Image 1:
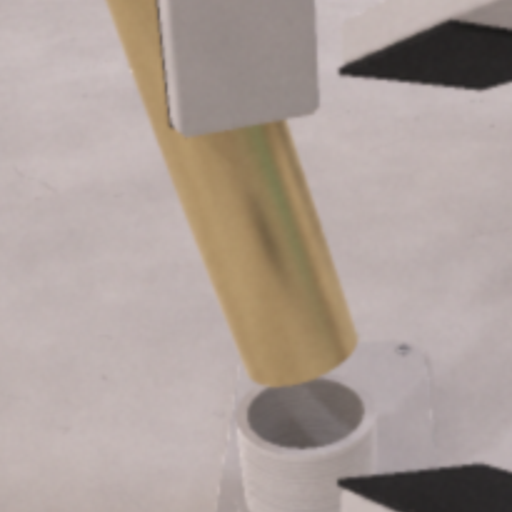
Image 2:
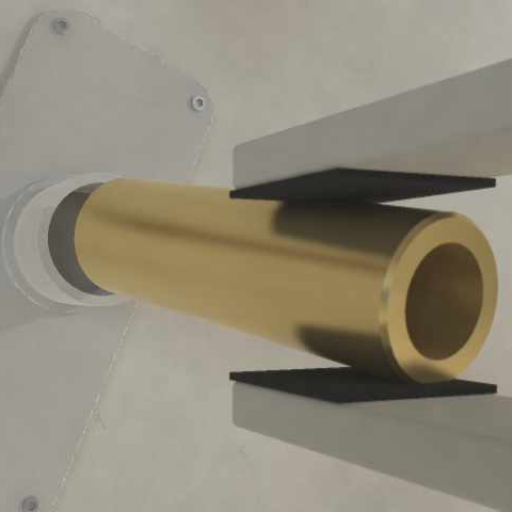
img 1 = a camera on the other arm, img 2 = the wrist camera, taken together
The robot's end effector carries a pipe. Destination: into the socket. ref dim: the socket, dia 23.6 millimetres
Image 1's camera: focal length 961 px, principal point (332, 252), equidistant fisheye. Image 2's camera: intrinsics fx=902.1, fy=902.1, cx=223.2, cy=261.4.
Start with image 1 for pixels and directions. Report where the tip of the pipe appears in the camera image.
(301, 352)
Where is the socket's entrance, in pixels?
(305, 411)
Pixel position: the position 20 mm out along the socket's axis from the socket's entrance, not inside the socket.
(299, 327)
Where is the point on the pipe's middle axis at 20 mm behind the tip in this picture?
(268, 261)
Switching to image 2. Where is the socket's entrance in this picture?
(103, 239)
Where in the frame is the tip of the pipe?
(126, 235)
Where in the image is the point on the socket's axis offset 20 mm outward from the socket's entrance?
(136, 234)
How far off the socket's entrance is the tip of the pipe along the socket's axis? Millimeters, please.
14.4 mm
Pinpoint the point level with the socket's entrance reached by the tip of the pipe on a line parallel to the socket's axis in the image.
(103, 238)
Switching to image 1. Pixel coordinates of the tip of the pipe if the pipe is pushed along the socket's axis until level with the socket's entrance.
(305, 411)
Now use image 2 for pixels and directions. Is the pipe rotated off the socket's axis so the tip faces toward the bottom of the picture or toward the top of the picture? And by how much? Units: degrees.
10 degrees up
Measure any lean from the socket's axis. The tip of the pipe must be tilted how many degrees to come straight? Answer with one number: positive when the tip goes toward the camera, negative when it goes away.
-11°
